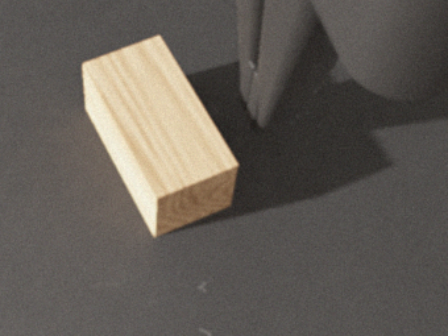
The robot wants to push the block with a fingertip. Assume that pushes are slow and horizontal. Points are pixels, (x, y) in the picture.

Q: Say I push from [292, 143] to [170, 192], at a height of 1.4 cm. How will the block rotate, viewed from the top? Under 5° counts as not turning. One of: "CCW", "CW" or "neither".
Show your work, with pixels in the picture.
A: In the picture, it goes mostly left.
The center of mass is at [157, 135].
The push's line passes below the center of mass.
Pushing left, below the center of mass, turns it clockwise.
Answer: CW
